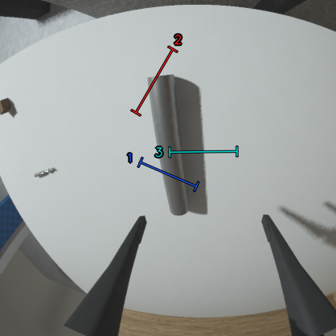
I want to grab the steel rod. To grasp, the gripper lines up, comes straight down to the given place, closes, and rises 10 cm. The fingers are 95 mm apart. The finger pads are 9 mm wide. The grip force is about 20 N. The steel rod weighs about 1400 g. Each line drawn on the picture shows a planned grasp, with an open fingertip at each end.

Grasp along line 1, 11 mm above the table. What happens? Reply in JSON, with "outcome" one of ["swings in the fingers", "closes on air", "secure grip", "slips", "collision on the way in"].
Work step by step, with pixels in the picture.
Open fingertips: [140, 162] and [196, 186]
Way in: clear.
The fingers overlap it by 22 mm from their tips.
Width at the pads: 42 mm
Once gripped, the pads press on it about 30° from head-on.
Weight: about 1400 g
Center of mass: [170, 152], 45 mm horizontally from the middle of where it's gripped
That's more twist than the pads can resist.
Answer: {"outcome": "swings in the fingers"}
